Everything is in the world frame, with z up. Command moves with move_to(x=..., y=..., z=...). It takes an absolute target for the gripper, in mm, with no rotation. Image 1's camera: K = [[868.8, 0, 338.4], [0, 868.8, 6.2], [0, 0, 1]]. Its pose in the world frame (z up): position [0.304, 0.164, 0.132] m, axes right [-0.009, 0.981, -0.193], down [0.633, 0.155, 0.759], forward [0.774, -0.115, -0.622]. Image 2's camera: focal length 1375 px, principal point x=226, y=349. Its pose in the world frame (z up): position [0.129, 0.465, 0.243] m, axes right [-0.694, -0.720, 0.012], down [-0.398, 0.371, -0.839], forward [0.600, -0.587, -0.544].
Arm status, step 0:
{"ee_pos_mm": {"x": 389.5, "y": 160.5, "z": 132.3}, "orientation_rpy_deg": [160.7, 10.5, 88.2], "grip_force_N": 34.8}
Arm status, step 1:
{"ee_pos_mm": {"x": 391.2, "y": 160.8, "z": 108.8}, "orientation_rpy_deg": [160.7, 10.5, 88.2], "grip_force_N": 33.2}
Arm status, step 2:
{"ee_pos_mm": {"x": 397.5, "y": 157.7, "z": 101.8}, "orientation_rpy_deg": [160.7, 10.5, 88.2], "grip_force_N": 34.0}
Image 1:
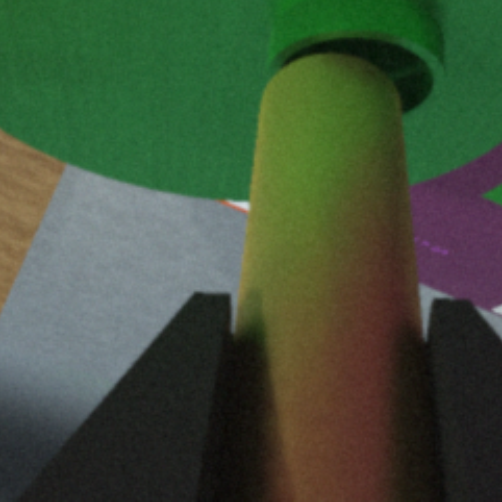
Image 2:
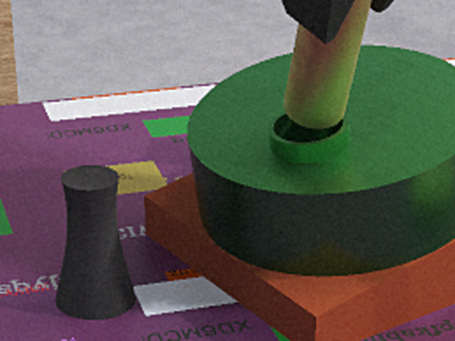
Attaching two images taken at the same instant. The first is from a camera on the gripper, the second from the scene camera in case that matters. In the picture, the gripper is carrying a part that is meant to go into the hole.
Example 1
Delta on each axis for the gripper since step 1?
{"x": 6.3, "y": -3.1, "z": -7.0}
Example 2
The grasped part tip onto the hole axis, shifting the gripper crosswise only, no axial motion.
move_to(x=396.6, y=161.3, z=101.2)
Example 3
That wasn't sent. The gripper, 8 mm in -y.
move_to(x=397.5, y=149.7, z=101.8)
